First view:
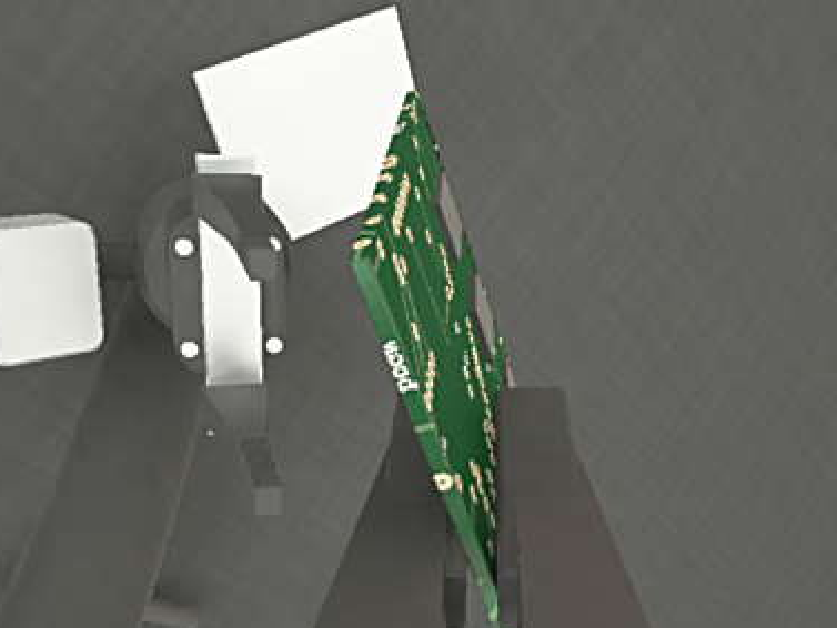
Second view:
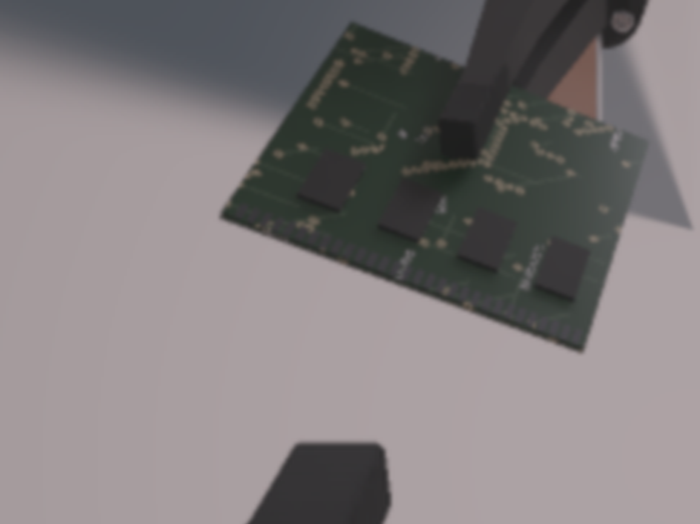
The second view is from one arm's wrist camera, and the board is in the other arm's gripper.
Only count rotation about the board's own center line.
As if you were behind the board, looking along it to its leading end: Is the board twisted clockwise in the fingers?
no

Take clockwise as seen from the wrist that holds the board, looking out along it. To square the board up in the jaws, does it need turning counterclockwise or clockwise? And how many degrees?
clockwise, 17.4°

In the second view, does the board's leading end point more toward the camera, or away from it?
toward

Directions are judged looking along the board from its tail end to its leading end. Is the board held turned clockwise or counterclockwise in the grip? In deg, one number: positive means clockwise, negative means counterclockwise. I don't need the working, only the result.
-17.4
